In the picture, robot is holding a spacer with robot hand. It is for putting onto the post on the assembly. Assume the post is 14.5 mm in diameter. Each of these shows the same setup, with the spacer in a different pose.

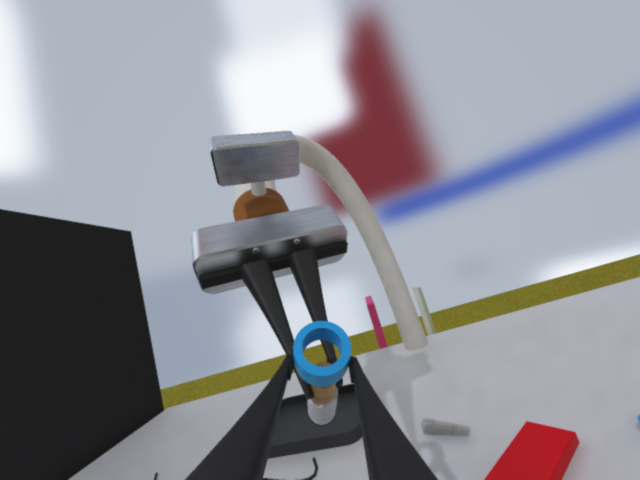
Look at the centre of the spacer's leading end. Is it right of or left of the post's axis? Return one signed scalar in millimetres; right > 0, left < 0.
-1.6
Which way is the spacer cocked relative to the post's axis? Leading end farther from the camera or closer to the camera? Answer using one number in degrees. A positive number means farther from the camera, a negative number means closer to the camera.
+0.3
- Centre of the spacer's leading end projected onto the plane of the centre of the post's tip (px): [321, 369]
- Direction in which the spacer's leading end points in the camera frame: [-0.04, 0.76, 0.64]

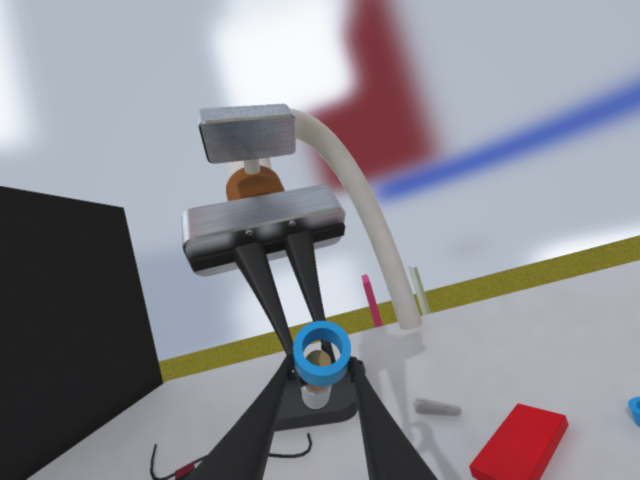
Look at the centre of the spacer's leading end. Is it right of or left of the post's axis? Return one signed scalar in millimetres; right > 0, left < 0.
+1.8
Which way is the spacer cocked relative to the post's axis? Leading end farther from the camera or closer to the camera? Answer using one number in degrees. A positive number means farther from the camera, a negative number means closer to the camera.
-4.4
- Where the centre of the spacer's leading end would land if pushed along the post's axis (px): [321, 361]
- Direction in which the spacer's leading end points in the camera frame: [-0.03, 0.77, 0.64]

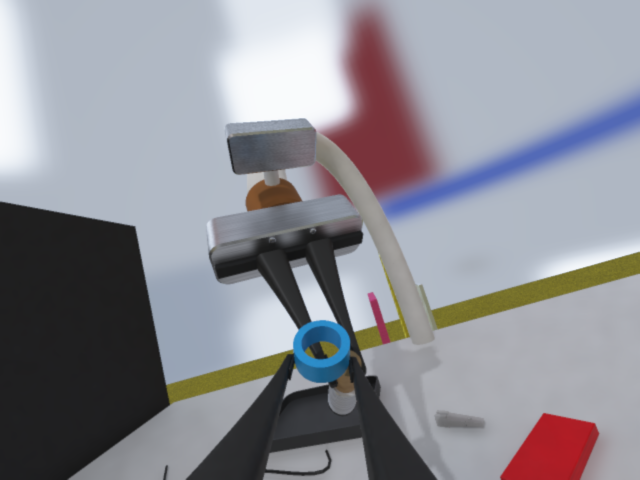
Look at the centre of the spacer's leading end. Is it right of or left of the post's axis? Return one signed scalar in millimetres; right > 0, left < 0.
-14.4
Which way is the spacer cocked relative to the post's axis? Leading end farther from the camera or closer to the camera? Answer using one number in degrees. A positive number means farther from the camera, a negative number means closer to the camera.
-10.3
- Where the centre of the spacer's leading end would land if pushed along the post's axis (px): [322, 362]
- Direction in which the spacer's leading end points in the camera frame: [0.02, 0.87, 0.49]

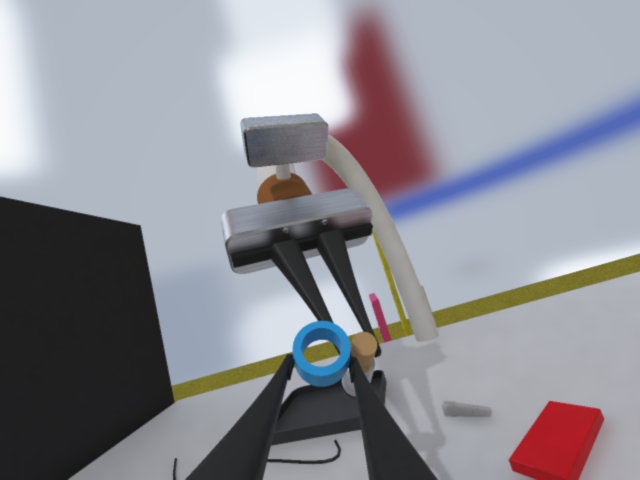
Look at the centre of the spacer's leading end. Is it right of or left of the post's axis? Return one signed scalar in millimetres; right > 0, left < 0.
-22.0
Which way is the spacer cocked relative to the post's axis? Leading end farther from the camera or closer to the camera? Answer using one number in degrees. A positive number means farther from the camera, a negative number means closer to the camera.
+0.5
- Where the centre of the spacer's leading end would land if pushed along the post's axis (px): [321, 360]
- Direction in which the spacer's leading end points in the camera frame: [0.01, 0.77, 0.64]

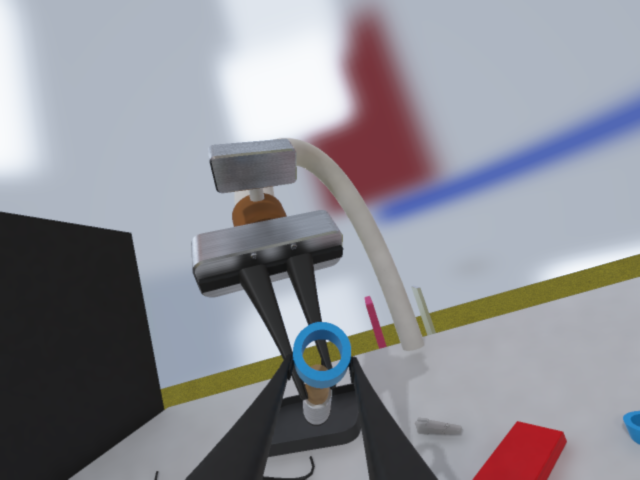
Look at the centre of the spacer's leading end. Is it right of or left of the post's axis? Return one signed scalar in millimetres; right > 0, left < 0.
+1.8
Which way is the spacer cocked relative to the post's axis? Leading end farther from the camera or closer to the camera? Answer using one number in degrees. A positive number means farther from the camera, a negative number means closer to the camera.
+6.6
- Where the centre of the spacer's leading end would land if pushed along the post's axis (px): [320, 376]
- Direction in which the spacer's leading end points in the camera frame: [-0.03, 0.69, 0.72]

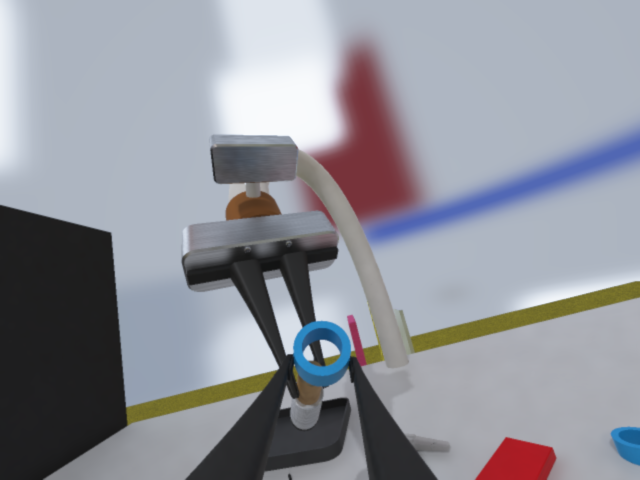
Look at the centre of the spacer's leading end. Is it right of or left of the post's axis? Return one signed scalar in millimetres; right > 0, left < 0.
+4.3
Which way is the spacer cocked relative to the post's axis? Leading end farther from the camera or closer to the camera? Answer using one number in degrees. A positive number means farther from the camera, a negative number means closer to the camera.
+4.3
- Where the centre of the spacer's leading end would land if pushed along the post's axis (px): [319, 369]
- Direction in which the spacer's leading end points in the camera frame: [-0.03, 0.77, 0.64]
